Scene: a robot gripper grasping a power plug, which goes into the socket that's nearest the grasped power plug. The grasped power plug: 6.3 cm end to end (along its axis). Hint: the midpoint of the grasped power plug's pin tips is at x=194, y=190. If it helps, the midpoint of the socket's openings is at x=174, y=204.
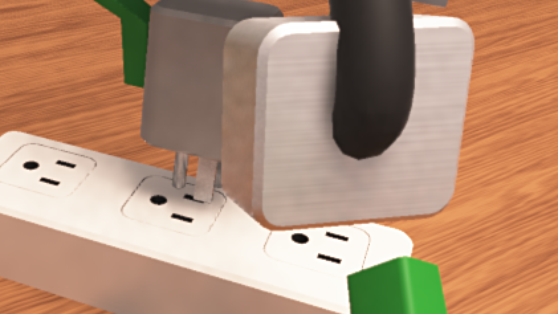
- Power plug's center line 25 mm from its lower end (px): x=203, y=122
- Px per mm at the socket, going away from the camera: 1.7
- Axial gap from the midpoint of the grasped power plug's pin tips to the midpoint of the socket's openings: 2.4 mm
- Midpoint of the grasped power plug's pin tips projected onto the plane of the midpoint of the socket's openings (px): x=193, y=195
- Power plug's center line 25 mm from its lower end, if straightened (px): x=201, y=126

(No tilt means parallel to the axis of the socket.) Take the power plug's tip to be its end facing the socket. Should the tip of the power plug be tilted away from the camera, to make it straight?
Yes

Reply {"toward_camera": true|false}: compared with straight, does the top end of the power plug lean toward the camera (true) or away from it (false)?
{"toward_camera": false}

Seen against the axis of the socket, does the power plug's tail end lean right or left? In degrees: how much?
1 degree right

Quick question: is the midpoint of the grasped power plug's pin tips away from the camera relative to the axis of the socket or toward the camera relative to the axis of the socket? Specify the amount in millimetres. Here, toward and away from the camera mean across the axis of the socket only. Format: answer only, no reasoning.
6.3 mm away

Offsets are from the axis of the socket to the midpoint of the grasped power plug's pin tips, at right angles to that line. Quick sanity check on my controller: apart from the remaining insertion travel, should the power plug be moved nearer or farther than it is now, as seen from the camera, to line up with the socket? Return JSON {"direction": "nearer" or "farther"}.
{"direction": "nearer"}
